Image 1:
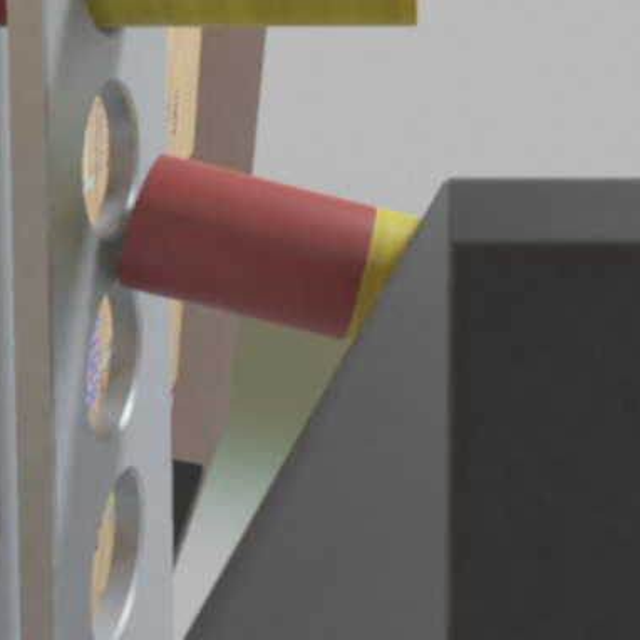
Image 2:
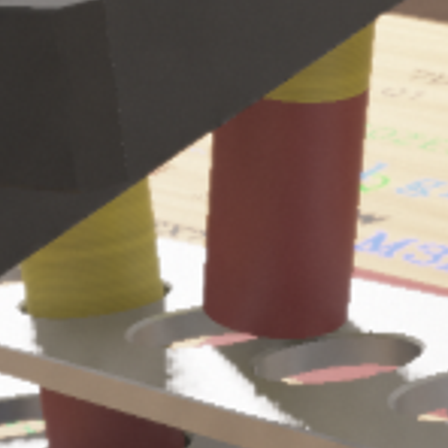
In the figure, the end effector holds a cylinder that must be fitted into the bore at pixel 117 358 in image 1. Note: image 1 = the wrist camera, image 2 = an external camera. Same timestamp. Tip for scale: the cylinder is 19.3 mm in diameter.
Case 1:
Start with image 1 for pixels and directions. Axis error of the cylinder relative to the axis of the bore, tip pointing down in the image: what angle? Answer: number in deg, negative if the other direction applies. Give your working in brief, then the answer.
Tip at [144, 219]
30 mm back along its center line: [347, 269]
If it were straight, that would be at [353, 219]
The difference has a component of 49.3 px down in the image
At about 7.14 px/mm, that's 49.3 / 7.14 = 6.9 mm
Its tail end leans asin(6.9 / 30) = 13° that way, so its tip points up in the image
Answer: -13
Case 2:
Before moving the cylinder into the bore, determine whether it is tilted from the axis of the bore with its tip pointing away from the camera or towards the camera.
towards
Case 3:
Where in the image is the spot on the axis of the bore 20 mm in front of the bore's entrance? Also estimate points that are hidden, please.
[260, 358]
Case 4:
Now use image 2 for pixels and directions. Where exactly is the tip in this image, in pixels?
[275, 306]
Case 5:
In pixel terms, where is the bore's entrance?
[337, 355]
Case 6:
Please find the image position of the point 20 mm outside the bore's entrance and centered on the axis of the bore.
[319, 198]
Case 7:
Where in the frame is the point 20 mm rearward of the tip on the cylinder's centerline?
[286, 163]
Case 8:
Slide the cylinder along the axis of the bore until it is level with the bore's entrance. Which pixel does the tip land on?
[277, 326]
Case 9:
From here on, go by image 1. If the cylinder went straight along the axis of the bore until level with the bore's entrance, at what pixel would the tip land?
[125, 219]
